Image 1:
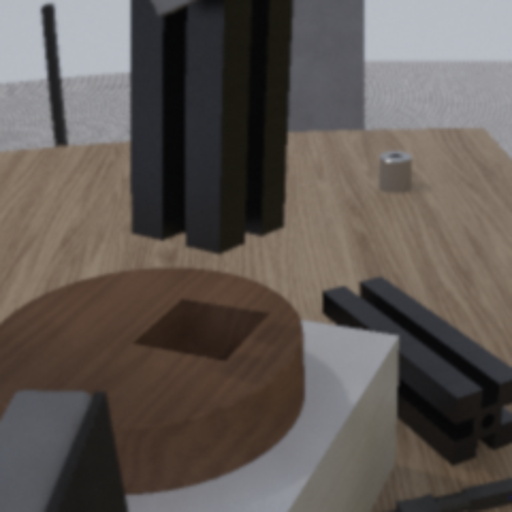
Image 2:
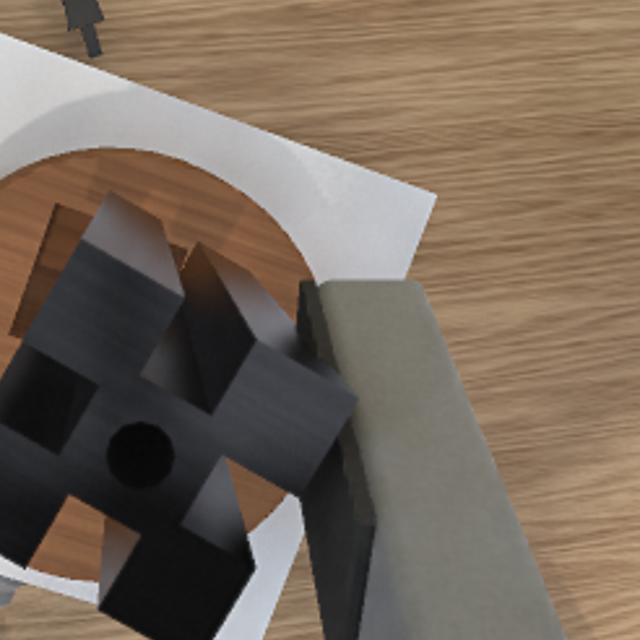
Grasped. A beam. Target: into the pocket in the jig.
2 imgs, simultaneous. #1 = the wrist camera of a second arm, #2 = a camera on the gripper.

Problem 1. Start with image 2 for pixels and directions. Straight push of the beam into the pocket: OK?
No. Swing the beam's rear end 5° right and 3° down in the image, pivoting on its tip. Turn it 10° counterclockwise, as seen from its rear end. Shift the beam 5.9 mm left and 5.1 mm down in the image. Then slide it straight in.

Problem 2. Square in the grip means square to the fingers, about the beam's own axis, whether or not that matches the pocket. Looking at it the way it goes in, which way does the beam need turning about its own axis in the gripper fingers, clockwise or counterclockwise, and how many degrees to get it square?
30° counterclockwise
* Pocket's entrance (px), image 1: [202, 327]
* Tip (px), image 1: [208, 230]
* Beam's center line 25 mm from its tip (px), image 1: [209, 140]
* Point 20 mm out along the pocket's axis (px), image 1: [196, 266]
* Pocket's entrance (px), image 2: [98, 292]
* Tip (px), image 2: [139, 299]
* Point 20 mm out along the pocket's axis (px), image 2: [103, 311]
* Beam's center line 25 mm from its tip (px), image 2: [139, 322]
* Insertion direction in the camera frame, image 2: [-0.09, -0.13, 0.99]
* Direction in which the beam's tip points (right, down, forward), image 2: [0.00, -0.08, 1.00]
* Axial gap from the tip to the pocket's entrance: 33.5 mm
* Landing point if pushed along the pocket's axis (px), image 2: [125, 268]
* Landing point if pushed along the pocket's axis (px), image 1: [217, 337]

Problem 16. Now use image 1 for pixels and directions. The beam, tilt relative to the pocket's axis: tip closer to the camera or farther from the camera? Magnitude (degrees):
4° closer

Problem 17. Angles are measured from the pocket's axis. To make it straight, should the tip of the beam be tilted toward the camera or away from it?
The tip should be tilted 4° away from the camera.

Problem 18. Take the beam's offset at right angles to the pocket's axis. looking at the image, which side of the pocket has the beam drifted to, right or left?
right

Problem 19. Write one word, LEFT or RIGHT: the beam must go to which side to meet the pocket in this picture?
LEFT
